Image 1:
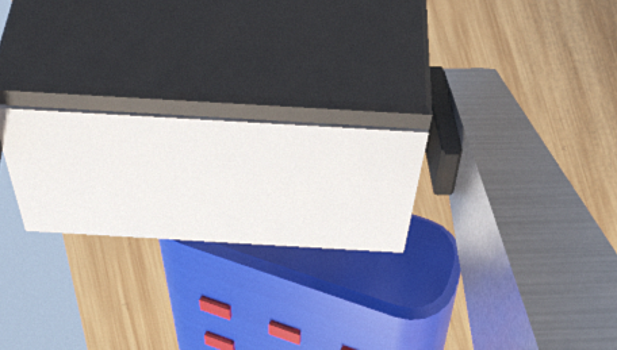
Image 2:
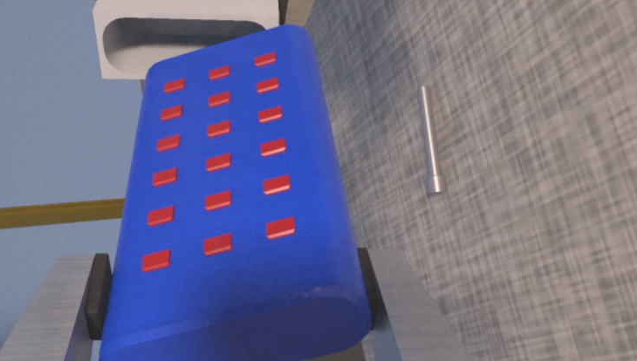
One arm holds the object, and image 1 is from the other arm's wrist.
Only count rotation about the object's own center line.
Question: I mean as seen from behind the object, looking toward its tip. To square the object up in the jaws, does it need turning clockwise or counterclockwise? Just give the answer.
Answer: clockwise
